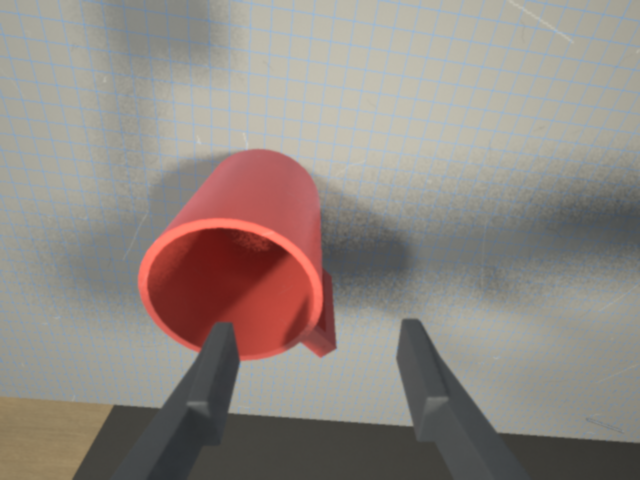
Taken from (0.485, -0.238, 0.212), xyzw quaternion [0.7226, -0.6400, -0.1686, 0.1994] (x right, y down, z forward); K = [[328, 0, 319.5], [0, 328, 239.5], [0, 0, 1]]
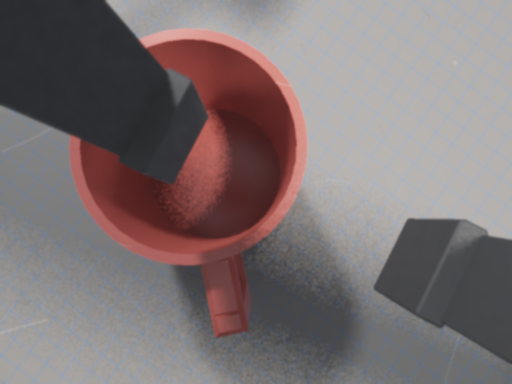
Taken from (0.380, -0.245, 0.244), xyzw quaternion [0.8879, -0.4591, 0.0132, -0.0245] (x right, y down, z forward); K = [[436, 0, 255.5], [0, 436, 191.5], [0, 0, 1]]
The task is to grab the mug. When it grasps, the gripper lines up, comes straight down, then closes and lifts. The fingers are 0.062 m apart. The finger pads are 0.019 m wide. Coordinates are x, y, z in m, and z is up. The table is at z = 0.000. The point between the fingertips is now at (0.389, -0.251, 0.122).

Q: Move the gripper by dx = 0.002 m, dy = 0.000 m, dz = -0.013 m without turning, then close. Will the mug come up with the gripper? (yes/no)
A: no

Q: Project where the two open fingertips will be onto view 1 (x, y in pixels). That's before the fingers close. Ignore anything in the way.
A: (243, 315) and (392, 312)
